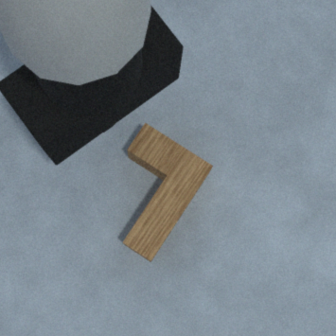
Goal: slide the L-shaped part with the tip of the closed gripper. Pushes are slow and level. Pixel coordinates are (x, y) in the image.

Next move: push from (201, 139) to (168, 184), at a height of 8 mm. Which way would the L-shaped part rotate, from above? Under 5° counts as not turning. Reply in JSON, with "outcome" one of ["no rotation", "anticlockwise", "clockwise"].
{"outcome": "no rotation"}
